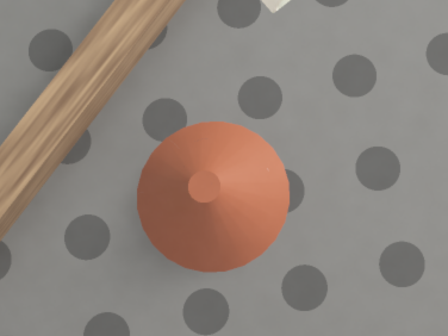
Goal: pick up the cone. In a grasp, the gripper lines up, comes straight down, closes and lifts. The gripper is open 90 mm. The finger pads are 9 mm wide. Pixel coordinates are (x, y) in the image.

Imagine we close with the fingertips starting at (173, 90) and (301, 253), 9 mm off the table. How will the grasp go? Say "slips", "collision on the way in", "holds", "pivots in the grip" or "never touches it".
slips
